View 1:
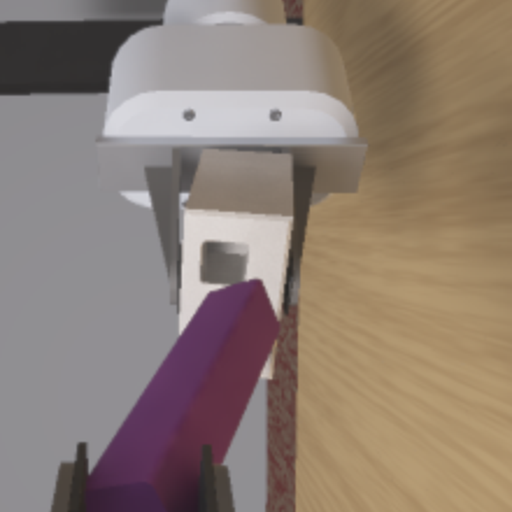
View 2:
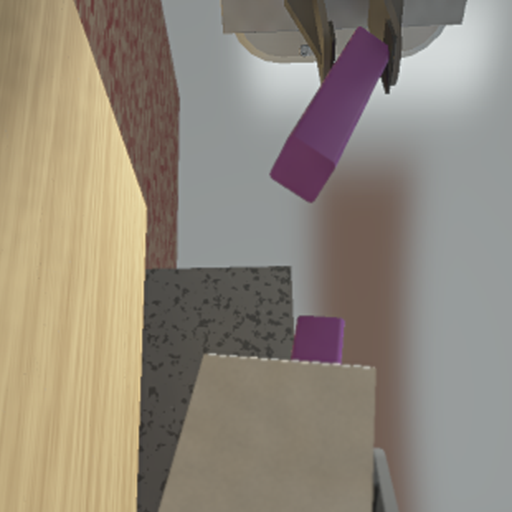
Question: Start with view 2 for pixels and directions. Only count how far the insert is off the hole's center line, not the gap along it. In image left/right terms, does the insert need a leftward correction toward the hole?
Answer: No
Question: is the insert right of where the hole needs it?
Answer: no
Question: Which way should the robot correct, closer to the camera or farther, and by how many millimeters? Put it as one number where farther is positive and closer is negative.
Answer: +18 mm
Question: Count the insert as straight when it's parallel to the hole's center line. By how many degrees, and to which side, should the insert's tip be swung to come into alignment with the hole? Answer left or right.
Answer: 10.7 degrees, right
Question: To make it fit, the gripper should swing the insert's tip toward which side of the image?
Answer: Right
